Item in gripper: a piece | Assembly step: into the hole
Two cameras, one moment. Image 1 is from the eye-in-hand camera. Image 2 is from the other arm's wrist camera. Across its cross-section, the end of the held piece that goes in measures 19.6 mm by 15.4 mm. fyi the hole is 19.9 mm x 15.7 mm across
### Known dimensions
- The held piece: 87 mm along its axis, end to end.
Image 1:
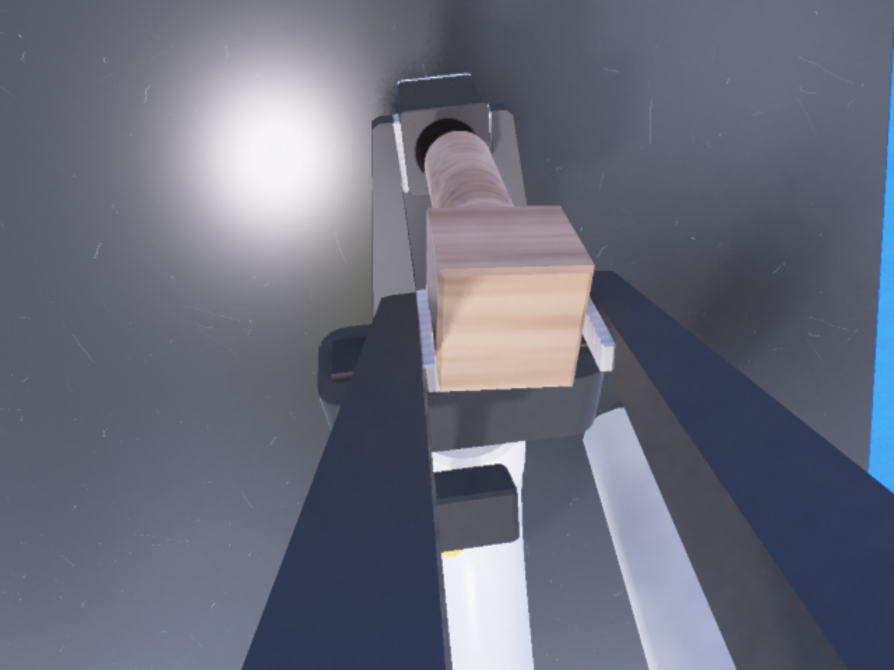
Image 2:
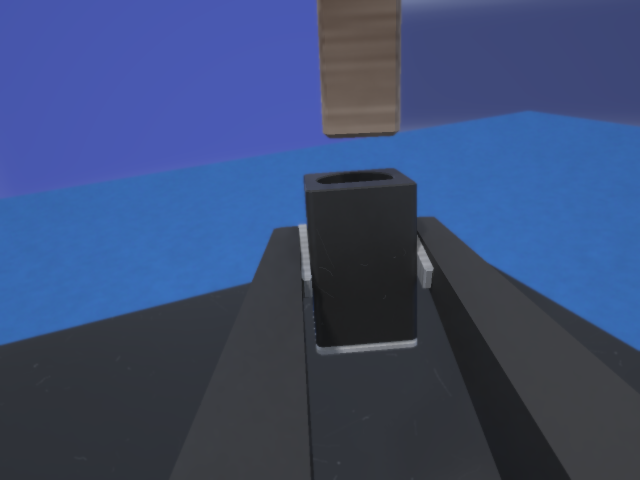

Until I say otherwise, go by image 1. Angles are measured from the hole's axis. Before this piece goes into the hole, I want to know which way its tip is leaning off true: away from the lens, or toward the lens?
Toward the lens
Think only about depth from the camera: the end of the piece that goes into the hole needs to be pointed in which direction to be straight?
Away from the camera
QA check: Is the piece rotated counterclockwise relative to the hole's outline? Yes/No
No
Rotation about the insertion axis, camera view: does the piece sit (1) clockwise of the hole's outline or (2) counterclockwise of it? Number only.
1
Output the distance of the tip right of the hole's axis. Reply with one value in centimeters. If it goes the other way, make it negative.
0.20
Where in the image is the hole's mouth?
[447, 151]
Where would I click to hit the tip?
[457, 162]
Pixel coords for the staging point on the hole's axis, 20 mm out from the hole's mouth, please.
[453, 173]
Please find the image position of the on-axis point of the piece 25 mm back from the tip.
[468, 197]
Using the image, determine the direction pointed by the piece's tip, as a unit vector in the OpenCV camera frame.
[-0.10, -0.58, 0.81]
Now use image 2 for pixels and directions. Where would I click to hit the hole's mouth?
[354, 177]
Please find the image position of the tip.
[361, 135]
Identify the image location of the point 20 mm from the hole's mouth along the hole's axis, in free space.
[351, 98]
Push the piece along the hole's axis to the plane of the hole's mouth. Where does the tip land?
[362, 177]
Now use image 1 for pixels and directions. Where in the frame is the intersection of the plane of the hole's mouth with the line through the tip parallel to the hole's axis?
[454, 151]
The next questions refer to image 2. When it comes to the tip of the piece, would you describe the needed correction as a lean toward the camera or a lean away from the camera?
Toward
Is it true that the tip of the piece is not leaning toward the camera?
Yes
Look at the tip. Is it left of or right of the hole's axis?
right
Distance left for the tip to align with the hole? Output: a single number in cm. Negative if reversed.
0.20
